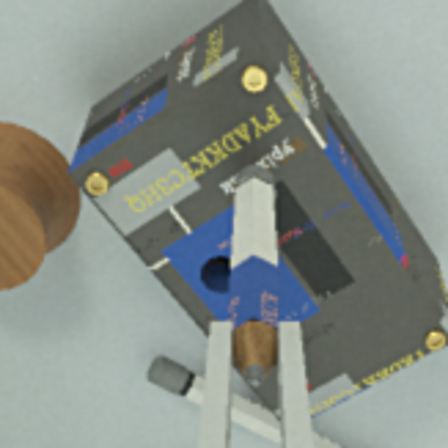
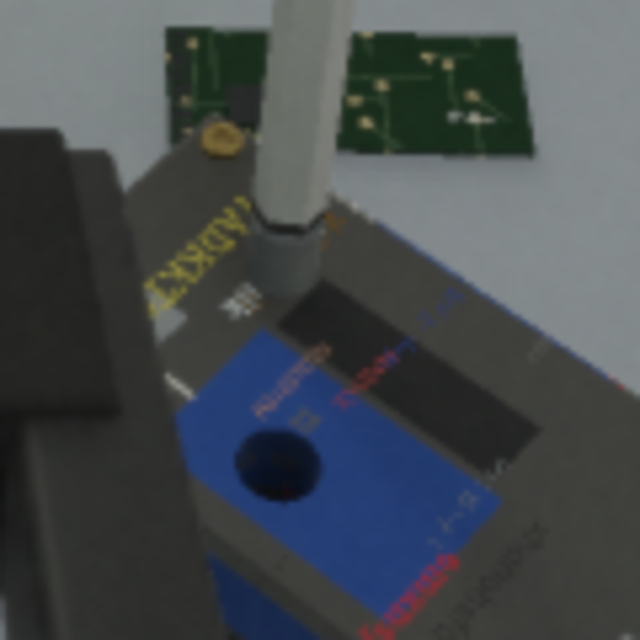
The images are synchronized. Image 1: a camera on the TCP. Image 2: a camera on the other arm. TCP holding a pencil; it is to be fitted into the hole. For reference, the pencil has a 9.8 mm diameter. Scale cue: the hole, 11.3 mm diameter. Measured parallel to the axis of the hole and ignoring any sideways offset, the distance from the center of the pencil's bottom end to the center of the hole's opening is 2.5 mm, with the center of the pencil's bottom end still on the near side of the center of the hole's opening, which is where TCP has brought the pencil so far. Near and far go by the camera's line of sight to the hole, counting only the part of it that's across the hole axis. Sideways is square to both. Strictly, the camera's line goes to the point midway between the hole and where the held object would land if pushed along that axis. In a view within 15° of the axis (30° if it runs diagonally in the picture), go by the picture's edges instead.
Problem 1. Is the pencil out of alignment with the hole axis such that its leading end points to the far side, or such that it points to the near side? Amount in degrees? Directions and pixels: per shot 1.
Far side, 11°
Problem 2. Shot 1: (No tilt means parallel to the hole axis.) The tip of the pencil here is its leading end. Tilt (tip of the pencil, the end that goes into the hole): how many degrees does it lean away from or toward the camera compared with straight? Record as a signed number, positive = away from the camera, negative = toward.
11°
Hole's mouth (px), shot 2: (278, 465)
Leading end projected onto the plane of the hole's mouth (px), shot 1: (255, 179)
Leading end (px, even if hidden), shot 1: (255, 183)
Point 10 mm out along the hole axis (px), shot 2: (290, 426)
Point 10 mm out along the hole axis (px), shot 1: (220, 294)
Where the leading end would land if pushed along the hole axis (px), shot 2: (277, 286)
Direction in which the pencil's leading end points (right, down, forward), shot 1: [-0.03, -0.42, 0.91]
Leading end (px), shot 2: (280, 276)
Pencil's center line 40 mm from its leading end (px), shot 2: (308, 47)
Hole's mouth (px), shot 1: (221, 274)
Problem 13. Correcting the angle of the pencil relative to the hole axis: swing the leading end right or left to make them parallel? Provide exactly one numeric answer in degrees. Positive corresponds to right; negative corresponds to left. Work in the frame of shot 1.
0
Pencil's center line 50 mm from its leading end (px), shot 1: (255, 242)
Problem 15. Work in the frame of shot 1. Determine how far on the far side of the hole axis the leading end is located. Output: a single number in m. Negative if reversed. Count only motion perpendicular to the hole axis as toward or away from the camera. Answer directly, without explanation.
-0.0275
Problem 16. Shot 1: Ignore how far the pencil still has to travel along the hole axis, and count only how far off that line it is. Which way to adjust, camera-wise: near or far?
Far.
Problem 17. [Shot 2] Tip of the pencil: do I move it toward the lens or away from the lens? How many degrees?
Away from the lens, 10°
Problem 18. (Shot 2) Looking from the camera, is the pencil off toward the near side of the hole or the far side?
Far side
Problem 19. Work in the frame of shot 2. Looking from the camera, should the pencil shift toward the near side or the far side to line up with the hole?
Near side
